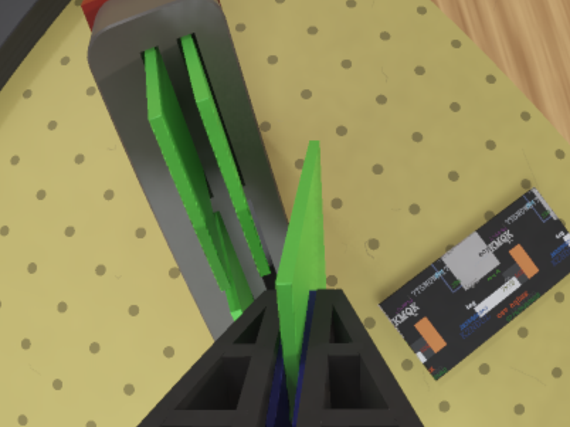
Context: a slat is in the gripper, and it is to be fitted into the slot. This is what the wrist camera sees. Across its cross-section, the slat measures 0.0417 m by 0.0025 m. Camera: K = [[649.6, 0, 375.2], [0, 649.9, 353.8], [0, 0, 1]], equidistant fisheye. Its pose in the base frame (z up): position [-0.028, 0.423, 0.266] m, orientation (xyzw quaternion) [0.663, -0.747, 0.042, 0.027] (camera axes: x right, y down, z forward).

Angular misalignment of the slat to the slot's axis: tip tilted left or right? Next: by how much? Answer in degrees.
15 deg right

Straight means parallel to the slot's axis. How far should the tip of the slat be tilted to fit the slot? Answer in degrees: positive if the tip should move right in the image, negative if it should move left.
-15°

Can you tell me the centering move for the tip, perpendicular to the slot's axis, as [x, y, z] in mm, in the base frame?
[-16.0, 13.2, -13.5]

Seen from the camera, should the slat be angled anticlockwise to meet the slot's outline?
Yes

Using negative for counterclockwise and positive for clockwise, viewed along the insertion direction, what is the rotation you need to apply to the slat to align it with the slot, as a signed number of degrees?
-11°

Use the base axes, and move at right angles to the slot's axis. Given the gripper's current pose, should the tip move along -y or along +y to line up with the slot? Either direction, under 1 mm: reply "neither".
+y

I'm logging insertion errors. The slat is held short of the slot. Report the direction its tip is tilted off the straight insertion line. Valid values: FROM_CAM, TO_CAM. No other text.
FROM_CAM

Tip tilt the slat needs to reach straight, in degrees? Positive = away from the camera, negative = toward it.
-12°

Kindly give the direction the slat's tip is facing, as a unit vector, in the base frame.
[0.61, -0.13, -0.78]

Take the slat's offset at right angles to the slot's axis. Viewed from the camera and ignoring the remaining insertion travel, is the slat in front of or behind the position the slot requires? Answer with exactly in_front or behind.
in_front

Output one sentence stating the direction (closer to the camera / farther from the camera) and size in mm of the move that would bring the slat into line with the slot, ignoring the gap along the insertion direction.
Move it 17.5 mm farther from the camera.

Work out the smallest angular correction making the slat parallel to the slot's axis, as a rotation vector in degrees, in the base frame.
[13, -9, 12]
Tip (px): (318, 219)
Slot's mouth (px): (265, 263)
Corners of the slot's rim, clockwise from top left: (234, 204), (250, 199), (291, 314), (278, 319)
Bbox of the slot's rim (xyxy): [234, 199, 291, 319]
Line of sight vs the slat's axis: 25 deg
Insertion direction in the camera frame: [-0.32, -0.67, 0.67]
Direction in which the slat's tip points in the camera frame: [-0.02, -0.60, 0.80]
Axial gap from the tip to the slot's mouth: 14.5 mm
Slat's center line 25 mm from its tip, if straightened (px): (346, 277)
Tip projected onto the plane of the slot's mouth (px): (304, 191)
